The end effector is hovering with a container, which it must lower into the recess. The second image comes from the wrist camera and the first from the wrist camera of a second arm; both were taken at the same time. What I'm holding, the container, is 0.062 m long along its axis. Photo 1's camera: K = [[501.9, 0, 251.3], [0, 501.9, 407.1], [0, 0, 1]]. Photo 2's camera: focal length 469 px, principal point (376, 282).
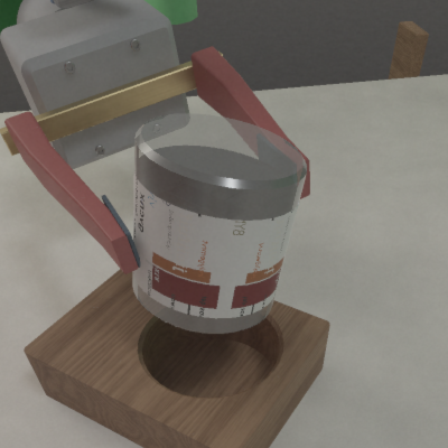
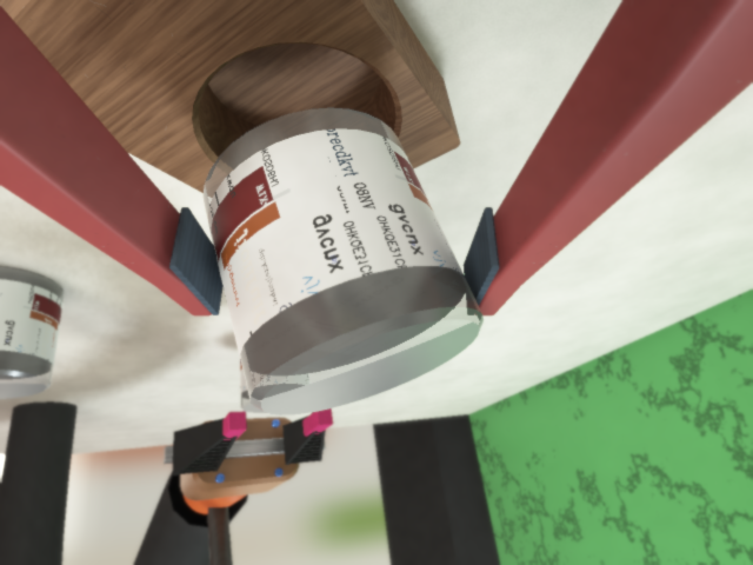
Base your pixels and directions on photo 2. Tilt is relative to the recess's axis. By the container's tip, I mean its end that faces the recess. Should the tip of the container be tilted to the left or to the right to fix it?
The tip should be tilted to the right.
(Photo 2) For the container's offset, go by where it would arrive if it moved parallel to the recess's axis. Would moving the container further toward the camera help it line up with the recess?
No
